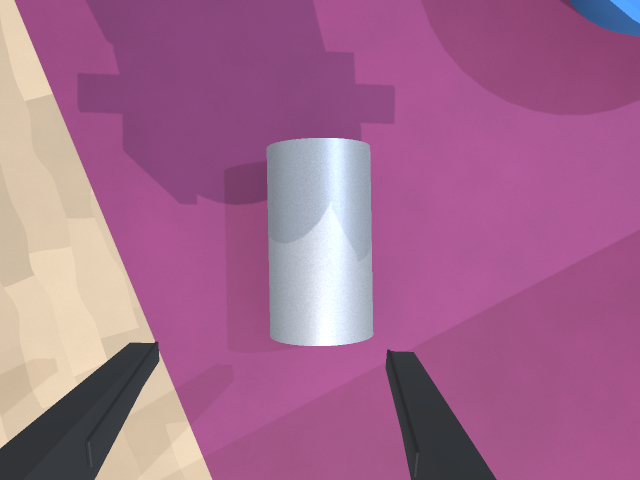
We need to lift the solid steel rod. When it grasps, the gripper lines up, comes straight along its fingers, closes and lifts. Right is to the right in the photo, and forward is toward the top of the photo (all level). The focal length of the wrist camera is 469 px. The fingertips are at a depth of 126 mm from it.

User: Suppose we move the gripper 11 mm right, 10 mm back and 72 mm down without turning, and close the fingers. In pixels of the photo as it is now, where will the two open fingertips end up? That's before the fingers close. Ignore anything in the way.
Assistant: [243, 332] and [387, 336]

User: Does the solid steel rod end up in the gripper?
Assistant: No.

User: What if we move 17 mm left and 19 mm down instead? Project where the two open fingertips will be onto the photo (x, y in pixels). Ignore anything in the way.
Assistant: [124, 336] and [322, 342]

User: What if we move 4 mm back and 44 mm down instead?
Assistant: [200, 331] and [367, 337]

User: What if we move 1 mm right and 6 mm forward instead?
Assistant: [161, 328] and [388, 335]

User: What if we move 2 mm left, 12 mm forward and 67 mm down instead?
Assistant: [207, 280] and [355, 286]

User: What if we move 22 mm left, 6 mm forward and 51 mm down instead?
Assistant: [145, 302] and [308, 307]

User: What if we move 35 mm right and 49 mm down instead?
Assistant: [297, 318] and [460, 323]

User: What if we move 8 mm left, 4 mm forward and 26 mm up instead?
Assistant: [80, 363] and [366, 372]
